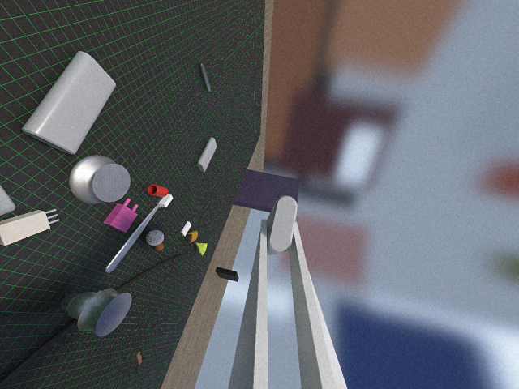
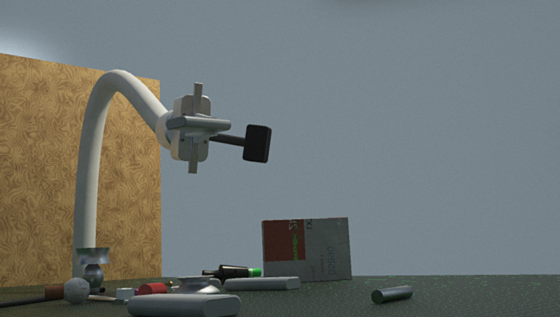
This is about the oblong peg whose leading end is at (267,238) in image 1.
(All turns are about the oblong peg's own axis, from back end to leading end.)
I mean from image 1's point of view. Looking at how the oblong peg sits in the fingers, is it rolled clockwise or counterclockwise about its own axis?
Clockwise
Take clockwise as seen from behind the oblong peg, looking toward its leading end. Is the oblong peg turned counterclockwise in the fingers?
No
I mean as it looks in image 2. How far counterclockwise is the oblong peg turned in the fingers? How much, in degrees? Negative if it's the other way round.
10.4
